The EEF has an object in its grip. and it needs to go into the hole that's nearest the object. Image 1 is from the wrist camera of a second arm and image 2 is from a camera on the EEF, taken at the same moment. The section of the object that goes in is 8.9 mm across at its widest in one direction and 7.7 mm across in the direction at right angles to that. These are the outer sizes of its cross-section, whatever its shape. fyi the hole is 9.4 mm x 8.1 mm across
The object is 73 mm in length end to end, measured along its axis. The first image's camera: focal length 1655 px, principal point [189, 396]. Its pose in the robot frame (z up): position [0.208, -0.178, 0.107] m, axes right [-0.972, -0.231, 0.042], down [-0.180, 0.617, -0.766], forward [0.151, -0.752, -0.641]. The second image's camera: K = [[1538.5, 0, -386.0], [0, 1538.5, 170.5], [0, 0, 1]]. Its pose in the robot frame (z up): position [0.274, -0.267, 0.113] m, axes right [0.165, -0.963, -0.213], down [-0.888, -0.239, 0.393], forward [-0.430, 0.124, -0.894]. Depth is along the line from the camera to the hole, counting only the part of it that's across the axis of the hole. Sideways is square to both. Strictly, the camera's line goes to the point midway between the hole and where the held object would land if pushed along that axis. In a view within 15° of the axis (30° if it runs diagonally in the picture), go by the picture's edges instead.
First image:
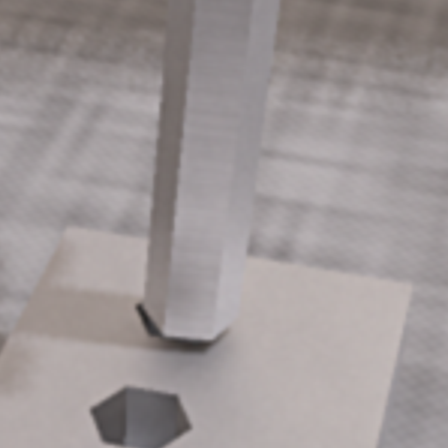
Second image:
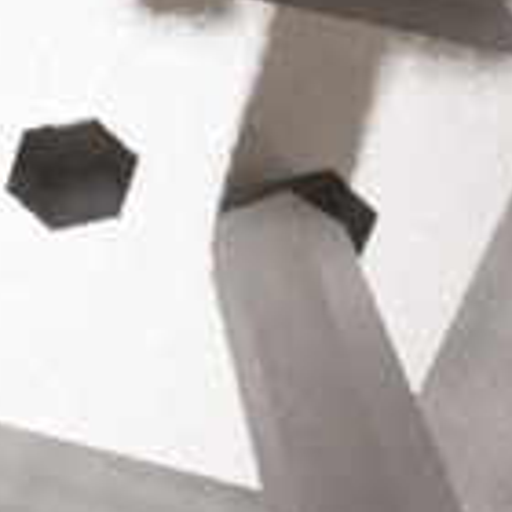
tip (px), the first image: [190, 316]
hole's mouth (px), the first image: [182, 314]
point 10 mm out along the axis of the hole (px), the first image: [187, 226]
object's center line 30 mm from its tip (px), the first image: [221, 25]
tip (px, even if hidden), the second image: [274, 246]
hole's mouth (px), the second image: [305, 230]
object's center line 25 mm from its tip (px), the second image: [347, 472]
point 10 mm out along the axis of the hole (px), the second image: [335, 299]
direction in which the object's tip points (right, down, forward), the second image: [0.22, -0.43, 0.87]
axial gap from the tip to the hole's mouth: 1 mm
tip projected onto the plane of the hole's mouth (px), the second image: [271, 237]
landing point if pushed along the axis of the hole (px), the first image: [189, 327]
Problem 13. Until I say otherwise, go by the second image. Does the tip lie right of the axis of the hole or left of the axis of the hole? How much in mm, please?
left, 2 mm
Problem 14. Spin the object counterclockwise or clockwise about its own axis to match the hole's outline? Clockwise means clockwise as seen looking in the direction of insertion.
clockwise
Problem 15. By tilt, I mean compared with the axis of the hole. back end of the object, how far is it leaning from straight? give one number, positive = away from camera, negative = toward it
+2°
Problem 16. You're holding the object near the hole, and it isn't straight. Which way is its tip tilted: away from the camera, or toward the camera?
toward
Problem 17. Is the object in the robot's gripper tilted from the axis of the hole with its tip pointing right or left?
right
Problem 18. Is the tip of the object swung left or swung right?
It's swung right.
